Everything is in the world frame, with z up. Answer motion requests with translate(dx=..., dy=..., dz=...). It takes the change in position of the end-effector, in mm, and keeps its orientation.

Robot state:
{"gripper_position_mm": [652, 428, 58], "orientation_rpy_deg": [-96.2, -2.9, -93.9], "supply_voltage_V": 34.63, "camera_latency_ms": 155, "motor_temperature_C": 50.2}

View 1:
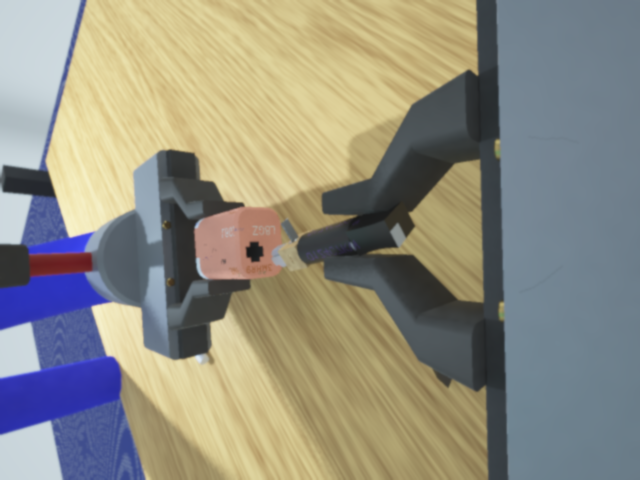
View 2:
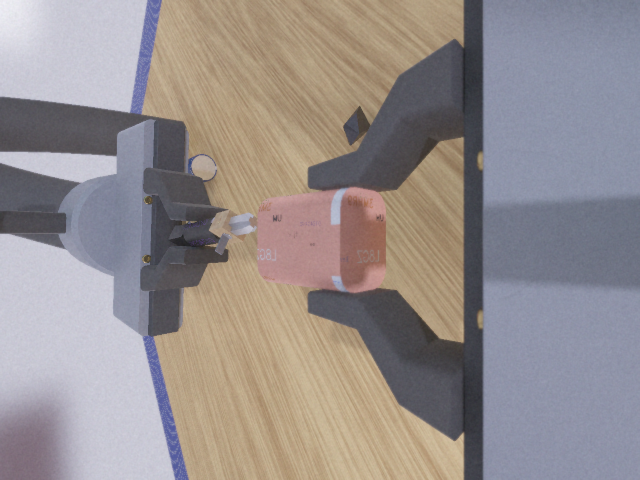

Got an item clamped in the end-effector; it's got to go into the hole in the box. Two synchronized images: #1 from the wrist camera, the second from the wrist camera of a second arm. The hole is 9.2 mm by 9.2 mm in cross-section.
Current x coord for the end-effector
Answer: 652
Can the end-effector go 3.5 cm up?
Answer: translate(dx=0, dy=0, dz=35)
